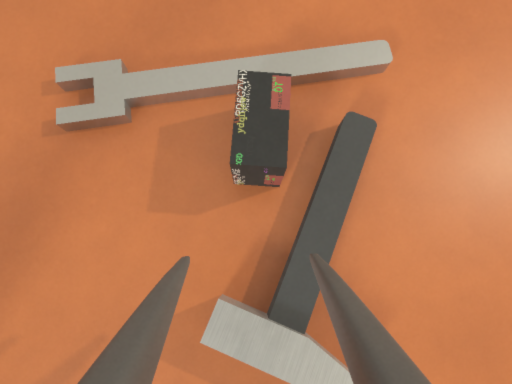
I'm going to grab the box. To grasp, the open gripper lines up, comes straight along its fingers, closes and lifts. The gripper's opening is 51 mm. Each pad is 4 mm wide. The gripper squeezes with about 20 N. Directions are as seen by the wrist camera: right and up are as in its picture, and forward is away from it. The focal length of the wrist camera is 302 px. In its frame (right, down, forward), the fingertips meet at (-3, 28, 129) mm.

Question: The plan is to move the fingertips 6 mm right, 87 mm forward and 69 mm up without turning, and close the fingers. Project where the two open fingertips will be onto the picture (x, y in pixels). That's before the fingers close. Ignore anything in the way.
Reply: (224, 135) and (295, 134)

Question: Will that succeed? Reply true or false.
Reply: true

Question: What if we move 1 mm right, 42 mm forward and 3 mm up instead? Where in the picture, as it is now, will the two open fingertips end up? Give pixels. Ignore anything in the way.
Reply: (207, 237) and (297, 235)

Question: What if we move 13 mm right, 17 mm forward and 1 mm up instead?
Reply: (224, 250) and (329, 247)

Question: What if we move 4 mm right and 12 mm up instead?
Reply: (200, 232) and (319, 229)

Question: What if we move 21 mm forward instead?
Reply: (199, 250) and (302, 247)

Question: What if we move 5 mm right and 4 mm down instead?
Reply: (200, 268) and (320, 265)

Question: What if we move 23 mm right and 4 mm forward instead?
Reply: (243, 257) and (358, 254)

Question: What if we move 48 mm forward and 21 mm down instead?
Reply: (208, 277) and (295, 274)

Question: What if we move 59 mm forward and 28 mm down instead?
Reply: (210, 283) and (292, 281)
